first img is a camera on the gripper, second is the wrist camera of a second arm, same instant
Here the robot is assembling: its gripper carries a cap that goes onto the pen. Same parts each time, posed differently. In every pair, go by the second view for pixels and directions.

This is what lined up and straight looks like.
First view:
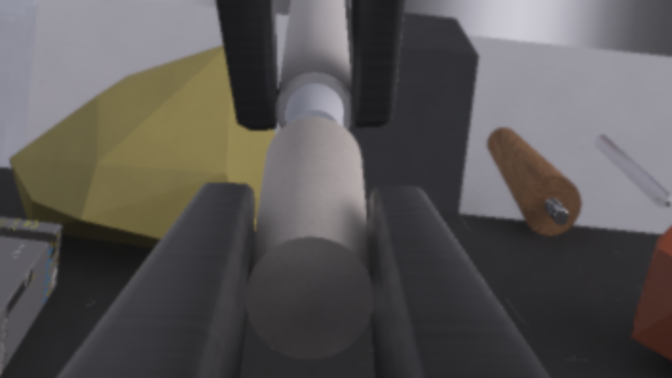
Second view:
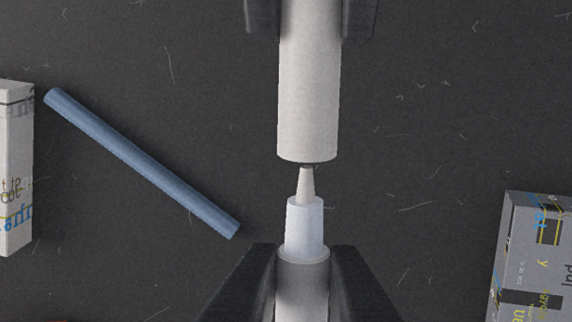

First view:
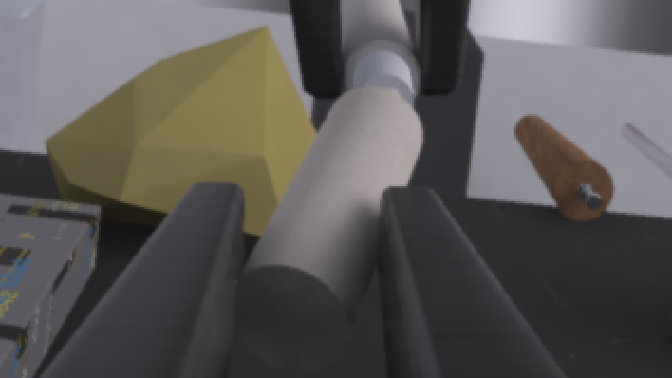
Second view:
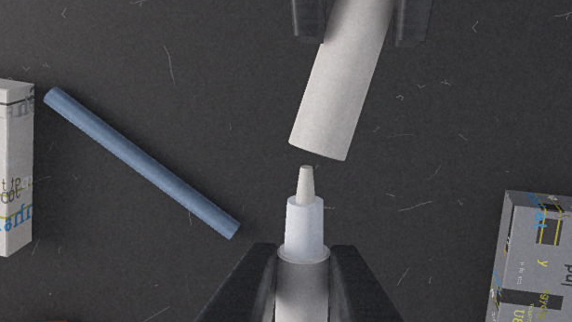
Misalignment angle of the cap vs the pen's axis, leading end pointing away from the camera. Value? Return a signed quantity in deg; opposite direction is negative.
-11.9
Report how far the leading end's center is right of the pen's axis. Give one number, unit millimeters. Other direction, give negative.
2.3
